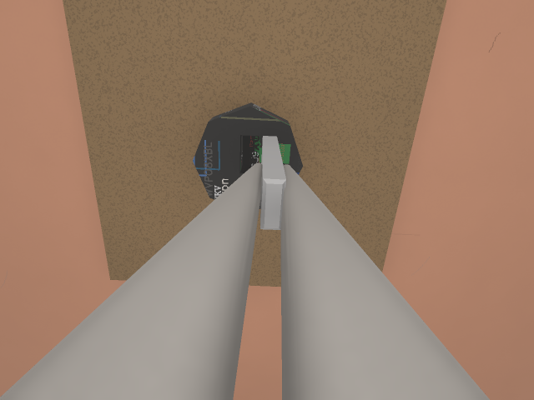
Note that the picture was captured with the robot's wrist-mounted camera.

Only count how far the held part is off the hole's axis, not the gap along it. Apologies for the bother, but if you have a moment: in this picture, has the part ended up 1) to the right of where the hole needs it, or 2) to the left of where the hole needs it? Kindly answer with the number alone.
1
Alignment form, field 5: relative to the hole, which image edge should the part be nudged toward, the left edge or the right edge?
Left edge
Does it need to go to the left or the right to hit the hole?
left
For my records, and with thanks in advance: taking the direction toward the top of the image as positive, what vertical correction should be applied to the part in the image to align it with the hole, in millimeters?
-1.7 mm
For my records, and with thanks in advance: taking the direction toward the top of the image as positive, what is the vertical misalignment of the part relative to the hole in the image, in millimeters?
+1.7 mm
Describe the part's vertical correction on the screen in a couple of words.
Move it down
